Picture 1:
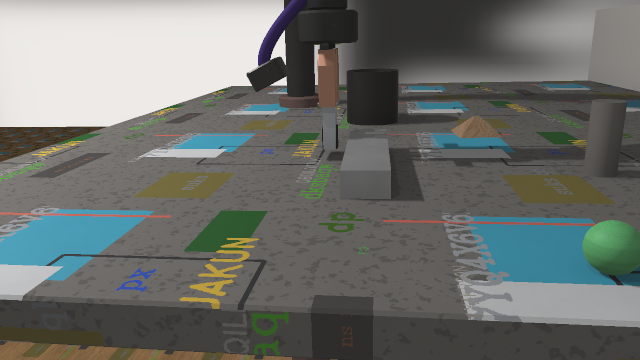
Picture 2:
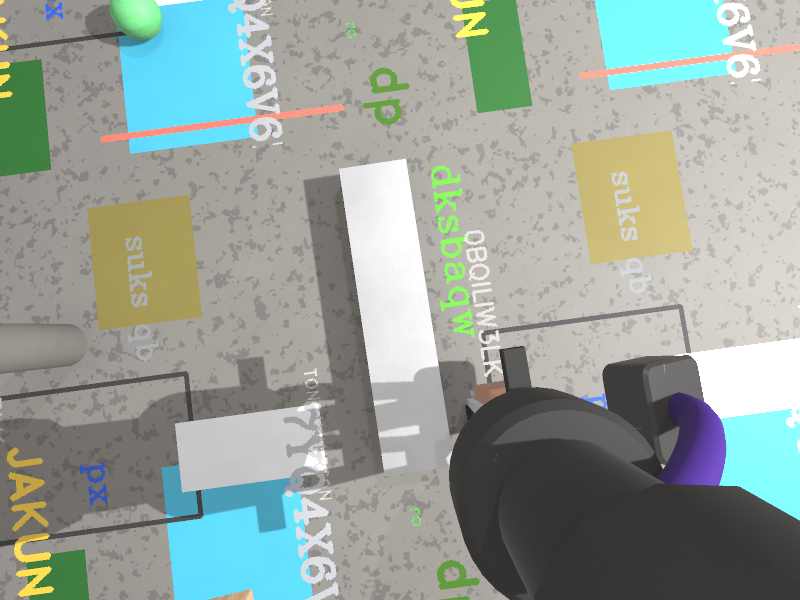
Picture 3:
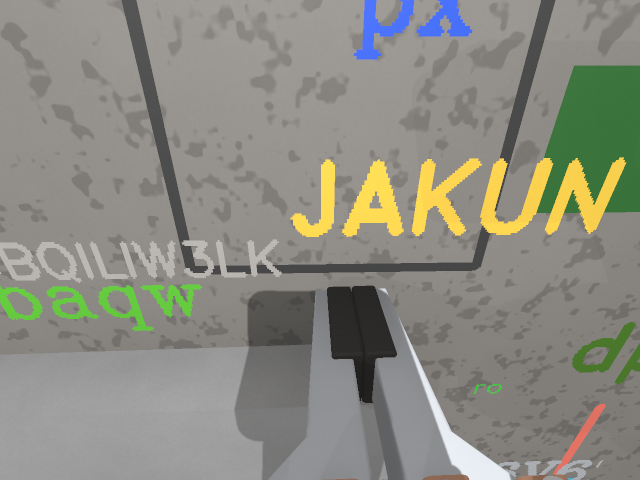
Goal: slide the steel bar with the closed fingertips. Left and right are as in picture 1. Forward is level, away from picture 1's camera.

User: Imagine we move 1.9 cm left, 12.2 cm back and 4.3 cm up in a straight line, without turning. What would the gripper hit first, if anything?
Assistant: Nothing
